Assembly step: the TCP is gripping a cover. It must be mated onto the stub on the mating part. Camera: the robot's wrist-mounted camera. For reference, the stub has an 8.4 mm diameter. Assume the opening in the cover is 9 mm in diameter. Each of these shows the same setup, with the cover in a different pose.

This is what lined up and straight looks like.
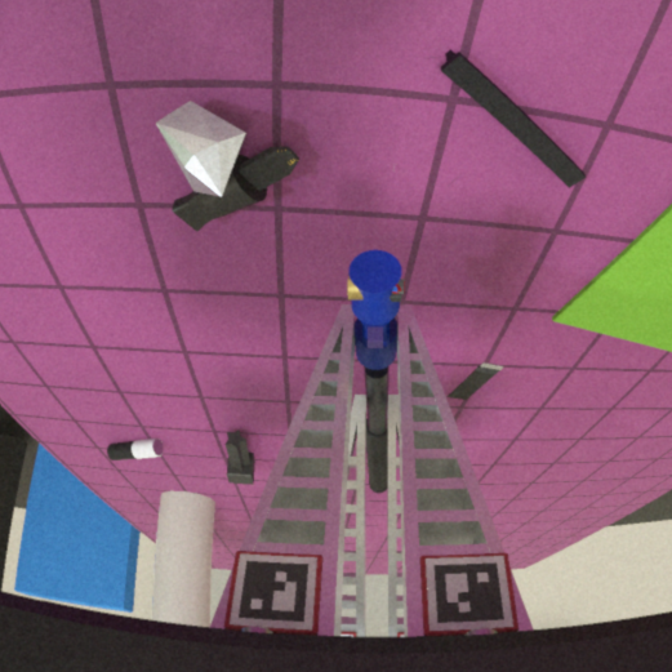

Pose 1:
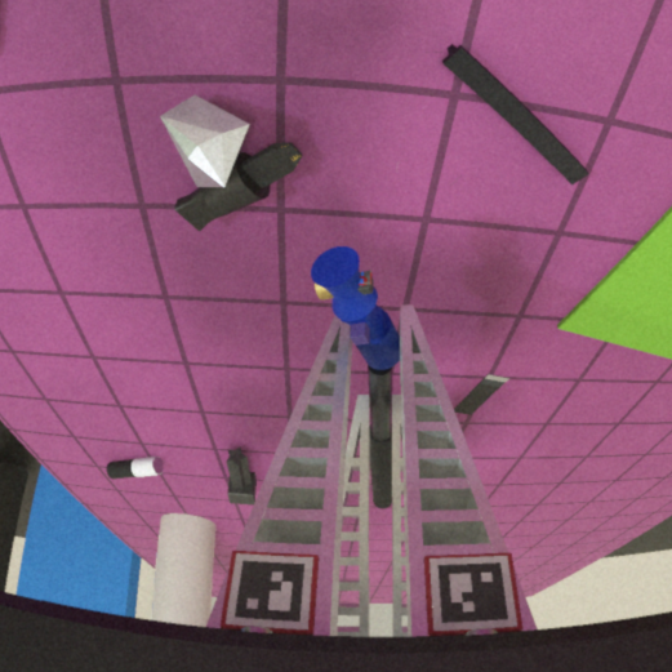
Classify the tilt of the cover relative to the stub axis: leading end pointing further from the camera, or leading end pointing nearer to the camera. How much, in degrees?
0.6° nearer
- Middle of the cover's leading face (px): (384, 351)

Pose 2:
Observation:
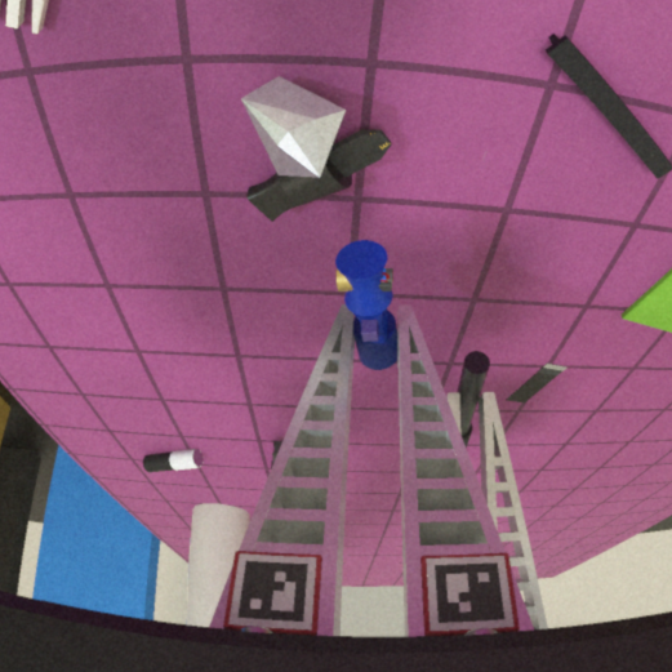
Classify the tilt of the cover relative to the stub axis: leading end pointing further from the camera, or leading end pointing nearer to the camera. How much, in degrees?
3.9° nearer
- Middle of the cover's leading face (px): (379, 352)

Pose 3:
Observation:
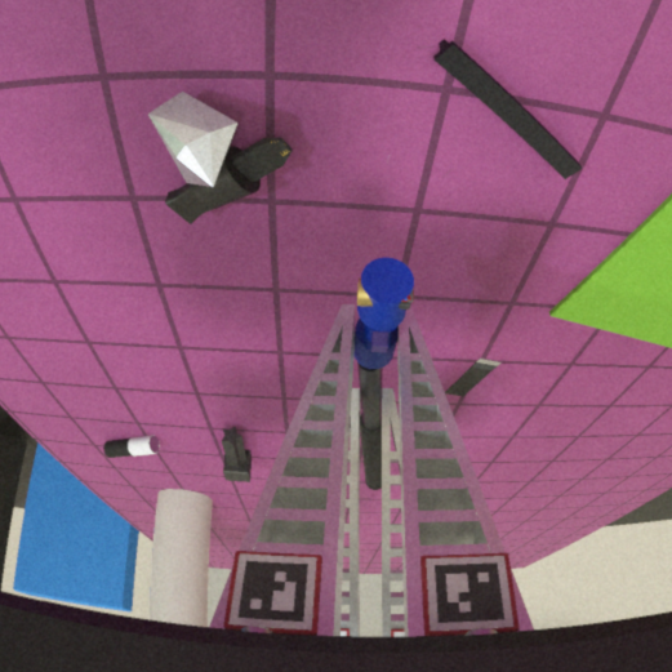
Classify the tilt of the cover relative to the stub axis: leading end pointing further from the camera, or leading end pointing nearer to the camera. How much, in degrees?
4.0° further
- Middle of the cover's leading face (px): (373, 350)

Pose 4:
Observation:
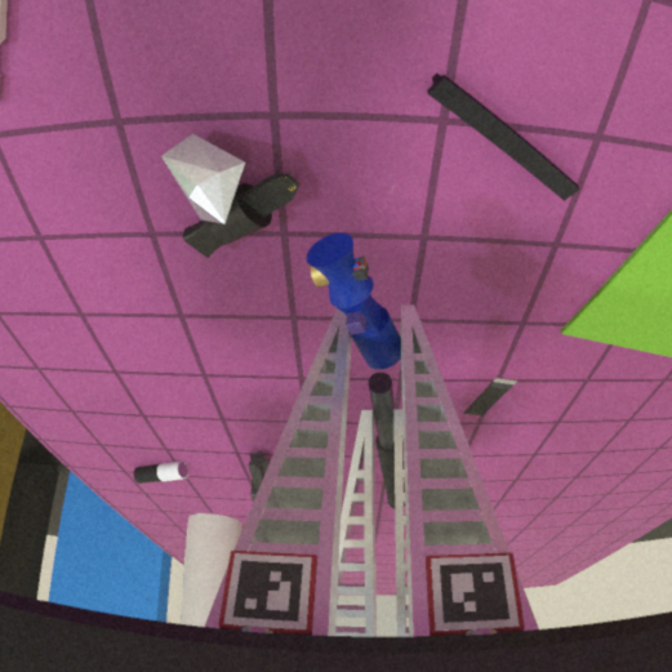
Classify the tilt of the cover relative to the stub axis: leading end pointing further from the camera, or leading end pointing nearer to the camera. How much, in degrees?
13.0° nearer
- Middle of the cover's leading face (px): (385, 353)

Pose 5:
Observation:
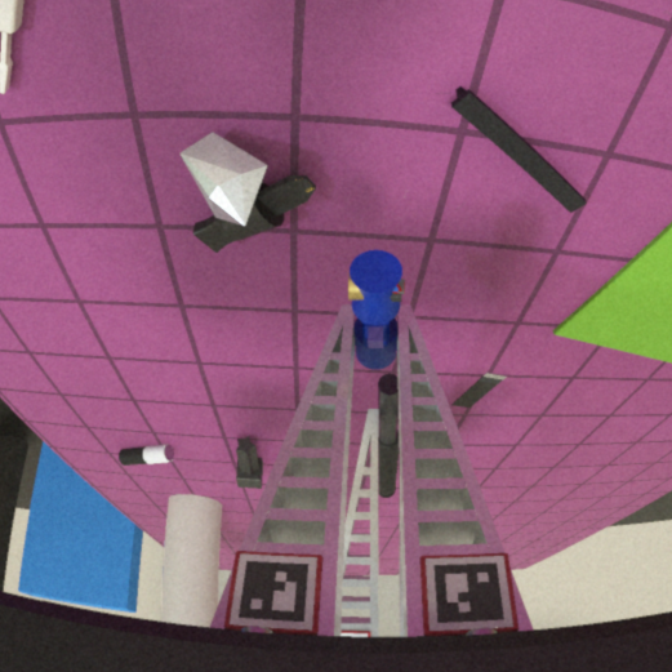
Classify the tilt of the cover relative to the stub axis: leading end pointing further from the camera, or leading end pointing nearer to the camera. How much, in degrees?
0.0°
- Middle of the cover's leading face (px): (376, 351)

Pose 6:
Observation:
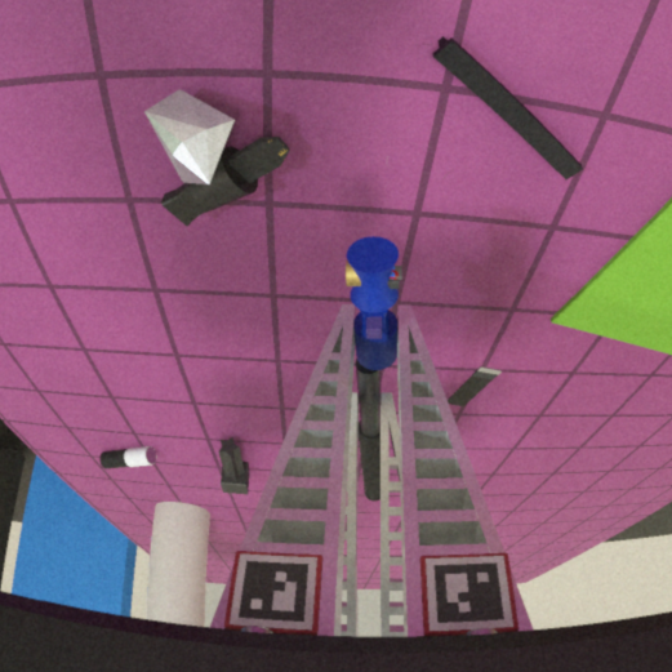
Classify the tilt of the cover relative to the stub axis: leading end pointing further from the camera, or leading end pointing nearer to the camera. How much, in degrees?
6.2° nearer
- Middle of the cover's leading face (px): (376, 353)
